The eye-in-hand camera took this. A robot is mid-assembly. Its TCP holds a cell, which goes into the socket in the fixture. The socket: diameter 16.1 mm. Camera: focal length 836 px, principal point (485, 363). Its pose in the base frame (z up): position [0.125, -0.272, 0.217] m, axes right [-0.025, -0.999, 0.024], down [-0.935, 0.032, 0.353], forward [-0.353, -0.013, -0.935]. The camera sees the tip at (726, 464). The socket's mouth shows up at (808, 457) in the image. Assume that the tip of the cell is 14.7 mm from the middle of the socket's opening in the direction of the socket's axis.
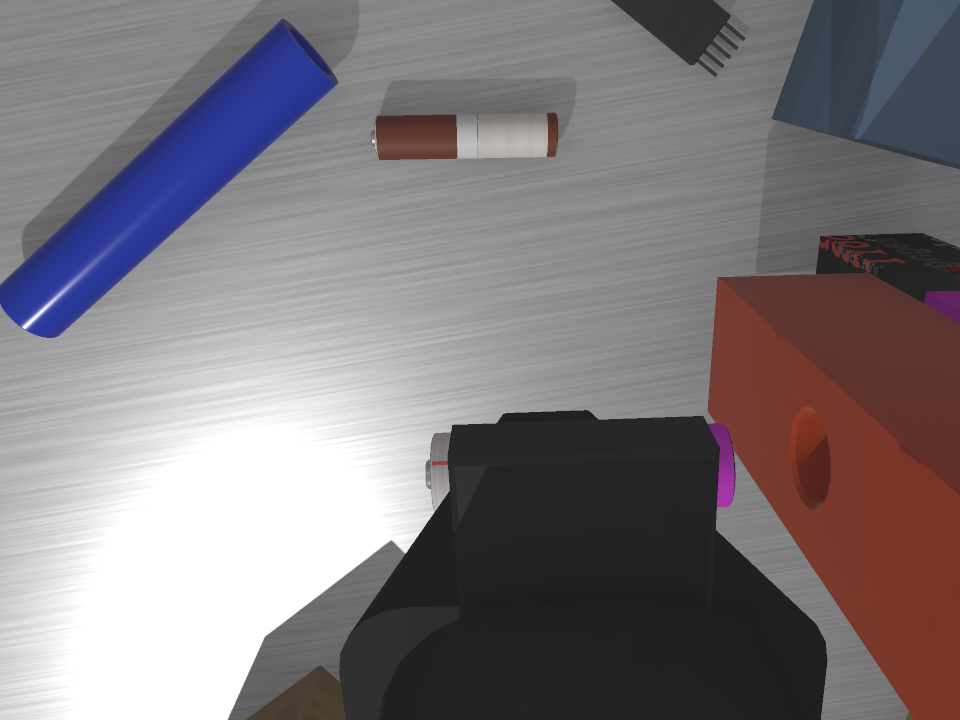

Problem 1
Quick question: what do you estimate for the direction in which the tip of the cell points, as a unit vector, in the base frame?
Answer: [0.03, -1.00, 0.05]
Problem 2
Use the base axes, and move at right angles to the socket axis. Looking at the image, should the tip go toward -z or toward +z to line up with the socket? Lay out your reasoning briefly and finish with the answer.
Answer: Move toward the bottom of the picture ≈ -0.7 mm, along [-0.88, 0.00, 0.47]
Move away from the viewer ≈ 1.2 mm, along [-0.47, 0.00, -0.88]
z: -0.7 × 0.47 + 1.2 × -0.88 = -1.4 mm
Answer: -z
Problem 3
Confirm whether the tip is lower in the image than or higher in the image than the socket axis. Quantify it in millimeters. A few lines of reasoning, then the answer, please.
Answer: Tip at (726, 464), socket at (808, 457)
Gap along the axis ≈ 14.7 mm
Pushed straight in, it lands at (811, 461)
Its miss has a component of 4.1 px toward the bottom of the picture
Scale that way ≈ 5.88 px/mm
Offset = 4.1 / 5.88 = 0.7 mm
Answer: Lower, 0.7 mm
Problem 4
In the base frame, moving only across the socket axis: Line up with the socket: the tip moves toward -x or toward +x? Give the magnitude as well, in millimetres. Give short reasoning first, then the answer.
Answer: Move toward the bottom of the picture ≈ -0.7 mm, along [-0.88, 0.00, 0.47]
Move away from the viewer ≈ 1.2 mm, along [-0.47, 0.00, -0.88]
x: -0.7 × -0.88 + 1.2 × -0.47 = 0.1 mm
Answer: +x, 0.1 mm
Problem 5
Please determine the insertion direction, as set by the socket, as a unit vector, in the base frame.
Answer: [0.00, -1.00, 0.00]
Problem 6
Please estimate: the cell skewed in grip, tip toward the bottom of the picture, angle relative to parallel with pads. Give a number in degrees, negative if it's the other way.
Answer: 0
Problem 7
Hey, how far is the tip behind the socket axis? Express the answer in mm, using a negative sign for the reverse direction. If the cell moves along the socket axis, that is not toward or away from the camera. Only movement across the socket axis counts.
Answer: -1.2
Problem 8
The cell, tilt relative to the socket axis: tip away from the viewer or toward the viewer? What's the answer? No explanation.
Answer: Toward
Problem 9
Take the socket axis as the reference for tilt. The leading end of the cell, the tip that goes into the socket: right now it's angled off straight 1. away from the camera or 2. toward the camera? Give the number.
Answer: 2
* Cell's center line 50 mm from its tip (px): (434, 474)
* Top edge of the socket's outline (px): (805, 411)
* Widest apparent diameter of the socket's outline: 94 px
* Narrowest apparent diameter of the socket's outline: 36 px
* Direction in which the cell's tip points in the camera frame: [1.00, -0.04, -0.04]
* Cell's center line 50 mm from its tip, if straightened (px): (432, 474)
